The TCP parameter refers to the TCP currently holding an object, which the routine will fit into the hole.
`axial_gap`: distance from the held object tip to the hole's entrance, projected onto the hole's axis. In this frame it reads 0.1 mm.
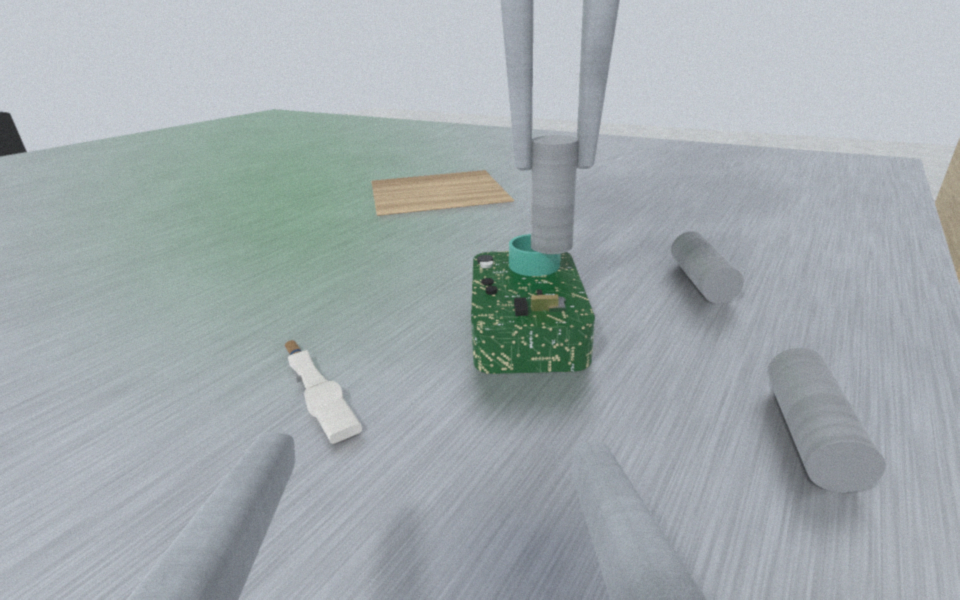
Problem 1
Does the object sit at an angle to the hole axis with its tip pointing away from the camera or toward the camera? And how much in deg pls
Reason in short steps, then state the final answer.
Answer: If it were straight, the object would be seen about 68° from end-on
It's seen about 68° from end-on
Its top leans 68 - 68 = 0°
Final answer: 0°

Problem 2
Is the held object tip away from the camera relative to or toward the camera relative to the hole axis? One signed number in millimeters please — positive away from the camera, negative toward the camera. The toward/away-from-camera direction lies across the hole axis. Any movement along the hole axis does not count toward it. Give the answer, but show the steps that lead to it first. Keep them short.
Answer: Tip at [551, 245], hole at [534, 243]
Gap along the axis ≈ 0.1 mm
Pushed straight in, it lands at [551, 246]
Its miss has a component of 2.8 px toward the camera
Scale that way ≈ 0.88 px/mm
Offset = 2.8 / 0.88 = 3.2 mm
Final answer: -3.2

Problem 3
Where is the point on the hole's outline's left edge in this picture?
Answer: [512, 242]

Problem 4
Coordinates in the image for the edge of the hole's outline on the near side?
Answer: [534, 251]

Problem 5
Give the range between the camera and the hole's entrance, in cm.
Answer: 23.0 cm

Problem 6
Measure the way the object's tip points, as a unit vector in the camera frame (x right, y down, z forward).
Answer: [0.04, 0.88, 0.47]

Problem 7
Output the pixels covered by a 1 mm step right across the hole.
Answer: 2.3

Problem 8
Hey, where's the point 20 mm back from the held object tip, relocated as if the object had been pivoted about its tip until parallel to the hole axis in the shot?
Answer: [553, 200]

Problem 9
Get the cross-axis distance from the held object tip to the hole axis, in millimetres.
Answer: 7.9 mm
